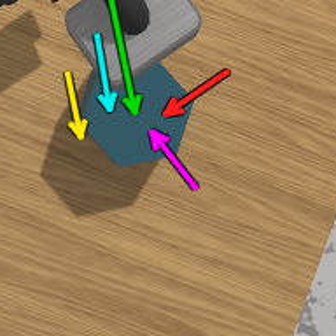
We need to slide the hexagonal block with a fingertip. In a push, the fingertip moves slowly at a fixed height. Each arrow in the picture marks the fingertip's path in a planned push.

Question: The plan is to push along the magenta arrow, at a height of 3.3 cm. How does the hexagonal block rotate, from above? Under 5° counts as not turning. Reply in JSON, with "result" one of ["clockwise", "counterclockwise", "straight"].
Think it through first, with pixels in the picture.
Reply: The push goes from [195, 187] to [152, 132].
In the picture, it goes mostly up.
The center of mass is at [133, 111].
The push's line passes through the center of mass.
Pushing up, through the center of mass, slides it with almost no turn.
Answer: {"result": "straight"}
